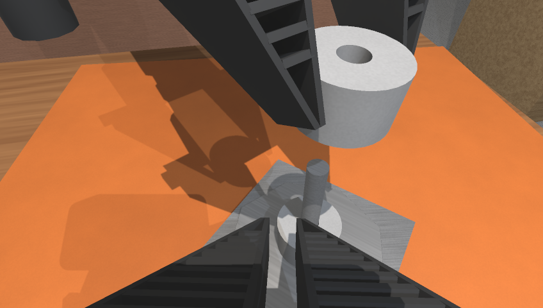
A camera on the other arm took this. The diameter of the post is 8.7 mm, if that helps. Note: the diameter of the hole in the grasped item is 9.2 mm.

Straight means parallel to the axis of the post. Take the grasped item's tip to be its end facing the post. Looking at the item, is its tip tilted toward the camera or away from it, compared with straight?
away
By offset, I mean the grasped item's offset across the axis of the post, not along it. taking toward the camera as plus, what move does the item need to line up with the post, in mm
-2.4 mm
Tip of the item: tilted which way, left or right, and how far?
3° to the left
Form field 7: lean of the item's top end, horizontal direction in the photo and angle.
Right, 3°
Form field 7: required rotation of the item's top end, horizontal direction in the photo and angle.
Left, 3°
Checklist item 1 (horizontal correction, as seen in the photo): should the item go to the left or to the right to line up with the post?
Left
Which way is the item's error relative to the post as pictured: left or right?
Right
